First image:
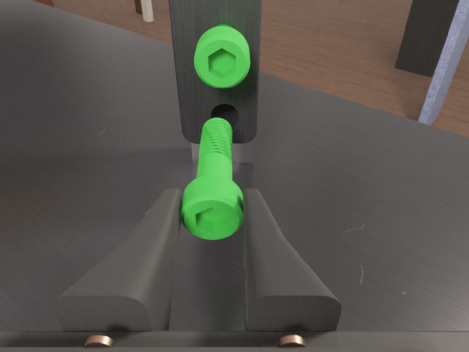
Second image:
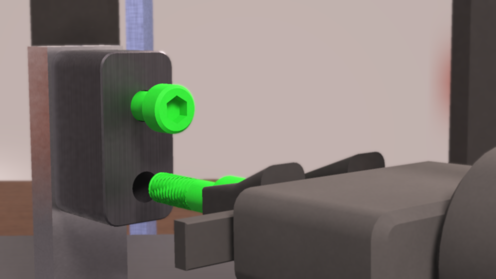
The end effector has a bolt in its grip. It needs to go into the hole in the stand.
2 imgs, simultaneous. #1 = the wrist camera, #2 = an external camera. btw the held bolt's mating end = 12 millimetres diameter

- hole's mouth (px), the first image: (224,116)
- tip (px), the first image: (217,130)
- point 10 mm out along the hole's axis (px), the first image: (224,129)
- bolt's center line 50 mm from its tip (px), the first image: (211,220)
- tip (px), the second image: (160,187)
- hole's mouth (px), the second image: (145,187)
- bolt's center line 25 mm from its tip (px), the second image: (200,196)
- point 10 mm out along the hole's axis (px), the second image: (160,190)
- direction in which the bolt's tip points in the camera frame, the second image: [-0.65, -0.09, 0.75]
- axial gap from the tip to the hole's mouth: 14.4 mm
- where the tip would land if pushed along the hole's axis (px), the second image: (139,182)
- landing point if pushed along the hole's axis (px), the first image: (218,112)

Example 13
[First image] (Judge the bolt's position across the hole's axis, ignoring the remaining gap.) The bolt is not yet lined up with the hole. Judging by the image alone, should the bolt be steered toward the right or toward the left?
Toward the right

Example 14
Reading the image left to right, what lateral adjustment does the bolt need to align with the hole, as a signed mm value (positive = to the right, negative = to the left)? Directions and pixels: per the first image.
+3.0 mm

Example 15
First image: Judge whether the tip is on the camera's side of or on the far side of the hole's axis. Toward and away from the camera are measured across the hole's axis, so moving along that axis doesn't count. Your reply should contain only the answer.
camera's side

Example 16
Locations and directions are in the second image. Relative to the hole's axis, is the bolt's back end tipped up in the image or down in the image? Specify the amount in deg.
0.0 degrees
